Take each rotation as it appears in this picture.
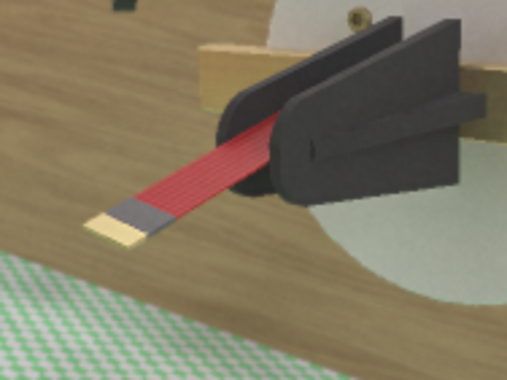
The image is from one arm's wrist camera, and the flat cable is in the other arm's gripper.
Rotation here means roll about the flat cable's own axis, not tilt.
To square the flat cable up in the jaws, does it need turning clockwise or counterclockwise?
Counterclockwise
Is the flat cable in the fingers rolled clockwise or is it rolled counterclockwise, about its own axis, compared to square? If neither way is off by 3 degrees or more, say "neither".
Clockwise
